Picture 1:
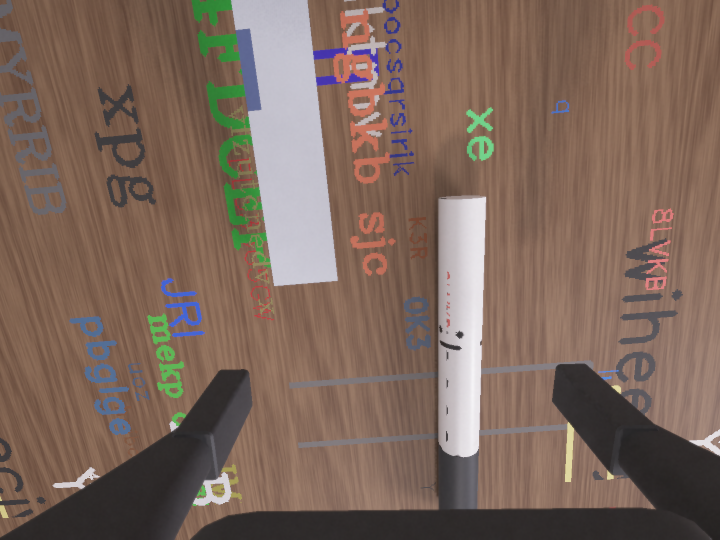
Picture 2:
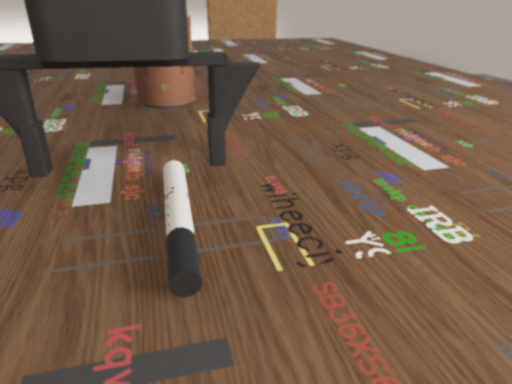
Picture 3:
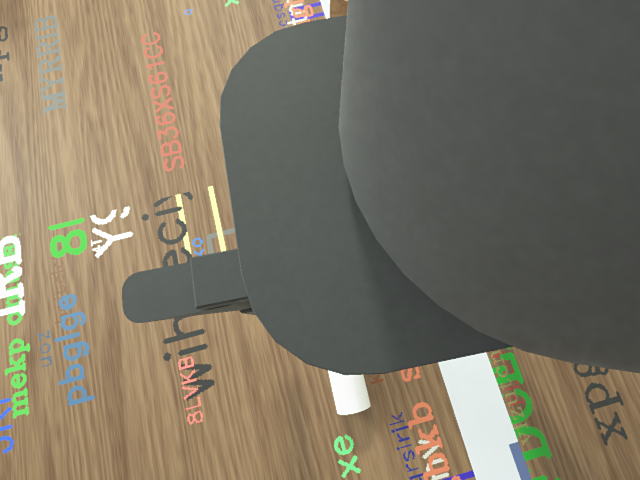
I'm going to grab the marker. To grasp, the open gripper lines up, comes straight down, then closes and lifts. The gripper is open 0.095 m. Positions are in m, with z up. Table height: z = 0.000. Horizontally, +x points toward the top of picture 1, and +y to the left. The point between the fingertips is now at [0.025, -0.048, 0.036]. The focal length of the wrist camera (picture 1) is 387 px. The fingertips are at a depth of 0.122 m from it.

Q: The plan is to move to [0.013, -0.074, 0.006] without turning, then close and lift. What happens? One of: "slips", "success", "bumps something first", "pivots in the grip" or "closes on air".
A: success

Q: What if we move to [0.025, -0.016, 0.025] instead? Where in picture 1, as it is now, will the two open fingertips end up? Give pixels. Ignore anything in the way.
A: [167, 369] and [442, 365]

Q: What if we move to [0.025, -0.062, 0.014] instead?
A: [304, 356] and [561, 351]

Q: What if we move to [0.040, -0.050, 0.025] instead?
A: [263, 331] and [547, 326]
